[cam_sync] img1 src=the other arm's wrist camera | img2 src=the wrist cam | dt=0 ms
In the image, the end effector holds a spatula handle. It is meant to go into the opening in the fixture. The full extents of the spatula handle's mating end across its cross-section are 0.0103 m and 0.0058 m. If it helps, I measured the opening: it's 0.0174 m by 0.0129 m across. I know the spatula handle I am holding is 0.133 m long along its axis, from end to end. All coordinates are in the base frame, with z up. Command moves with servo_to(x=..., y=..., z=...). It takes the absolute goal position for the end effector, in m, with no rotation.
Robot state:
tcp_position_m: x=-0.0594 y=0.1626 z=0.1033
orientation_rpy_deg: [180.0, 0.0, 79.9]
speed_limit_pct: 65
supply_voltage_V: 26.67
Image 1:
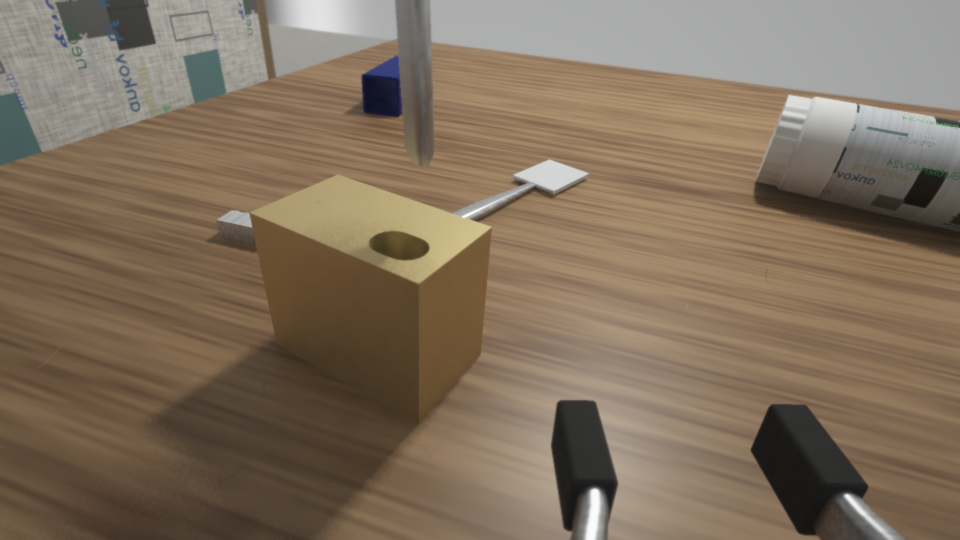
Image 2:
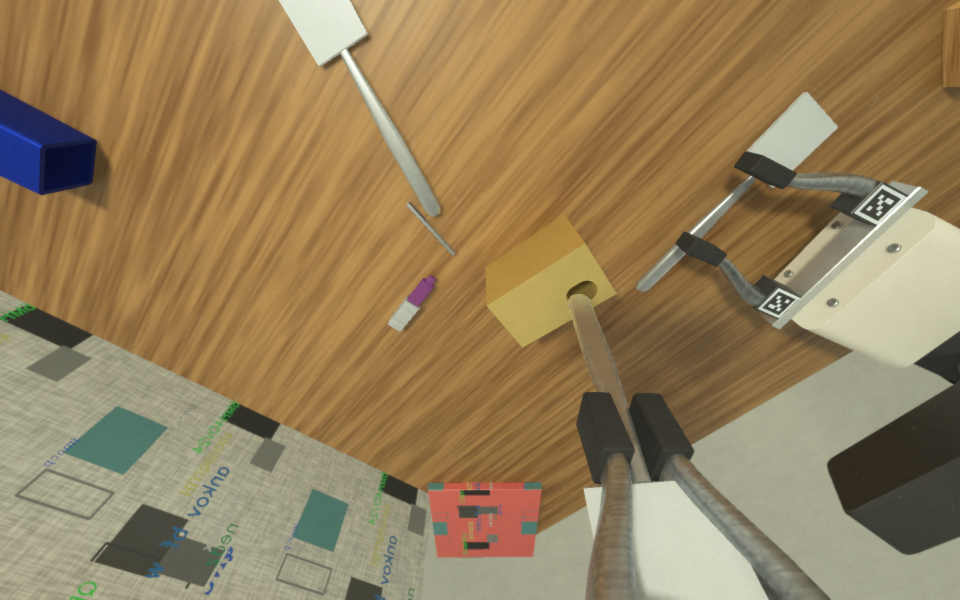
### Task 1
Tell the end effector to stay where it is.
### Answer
servo_to(x=-0.0594, y=0.1626, z=0.1033)

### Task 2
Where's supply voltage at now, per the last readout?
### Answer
26.67 V
